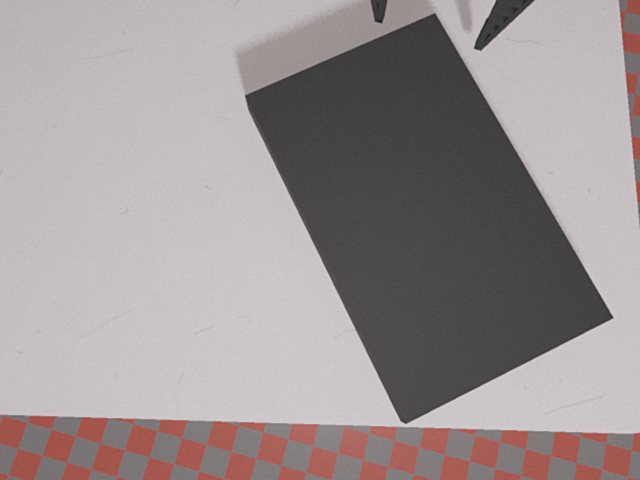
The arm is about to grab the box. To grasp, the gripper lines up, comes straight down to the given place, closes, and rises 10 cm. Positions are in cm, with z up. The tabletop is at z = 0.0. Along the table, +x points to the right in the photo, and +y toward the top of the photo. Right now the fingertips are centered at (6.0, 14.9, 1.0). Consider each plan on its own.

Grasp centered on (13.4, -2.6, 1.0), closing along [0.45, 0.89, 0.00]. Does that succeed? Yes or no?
No

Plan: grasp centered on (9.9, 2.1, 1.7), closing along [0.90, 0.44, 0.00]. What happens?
A finger hits the box on the way in.

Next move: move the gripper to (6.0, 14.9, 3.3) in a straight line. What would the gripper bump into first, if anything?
Nothing
